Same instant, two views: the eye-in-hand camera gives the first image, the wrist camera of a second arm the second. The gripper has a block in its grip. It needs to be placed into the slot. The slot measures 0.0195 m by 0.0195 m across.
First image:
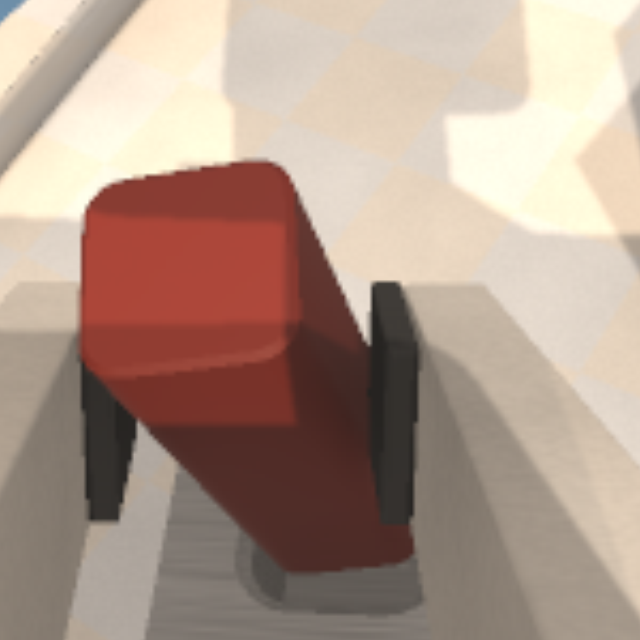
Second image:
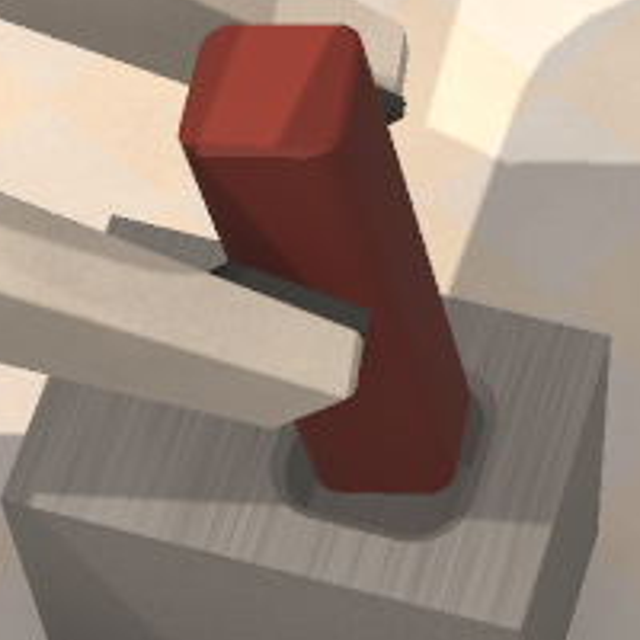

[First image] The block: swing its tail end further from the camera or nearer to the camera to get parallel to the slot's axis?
further
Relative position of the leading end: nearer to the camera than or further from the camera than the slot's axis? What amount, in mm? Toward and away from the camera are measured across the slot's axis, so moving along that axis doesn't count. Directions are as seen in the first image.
further, 1.1 mm
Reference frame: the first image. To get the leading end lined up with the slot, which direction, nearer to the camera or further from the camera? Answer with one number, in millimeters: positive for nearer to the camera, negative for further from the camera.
1.1
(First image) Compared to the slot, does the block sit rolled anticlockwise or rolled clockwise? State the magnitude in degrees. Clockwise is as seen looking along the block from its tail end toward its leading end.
anticlockwise, 8°
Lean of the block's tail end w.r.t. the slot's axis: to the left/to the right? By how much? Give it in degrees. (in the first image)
left, 6°
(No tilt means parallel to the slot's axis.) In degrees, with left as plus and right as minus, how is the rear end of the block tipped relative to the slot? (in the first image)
+6°
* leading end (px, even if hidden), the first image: (344, 500)
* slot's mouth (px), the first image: (345, 517)
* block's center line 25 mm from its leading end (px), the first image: (290, 421)
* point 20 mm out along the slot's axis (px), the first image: (317, 423)
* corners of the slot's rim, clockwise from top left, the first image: (267, 436), (443, 439), (430, 604), (242, 596)
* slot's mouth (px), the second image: (384, 440)
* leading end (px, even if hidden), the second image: (393, 435)
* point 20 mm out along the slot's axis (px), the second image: (377, 346)
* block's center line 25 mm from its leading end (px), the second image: (344, 296)
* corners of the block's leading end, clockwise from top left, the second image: (340, 377), (469, 381), (448, 494), (317, 489)
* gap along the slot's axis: 1.8 mm
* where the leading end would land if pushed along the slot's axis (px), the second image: (394, 443)
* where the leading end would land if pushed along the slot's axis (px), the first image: (346, 508)
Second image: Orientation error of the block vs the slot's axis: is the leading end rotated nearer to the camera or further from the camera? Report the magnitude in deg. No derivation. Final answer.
nearer, 6°
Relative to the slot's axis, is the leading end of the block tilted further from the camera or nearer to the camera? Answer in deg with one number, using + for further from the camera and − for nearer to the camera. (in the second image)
-6
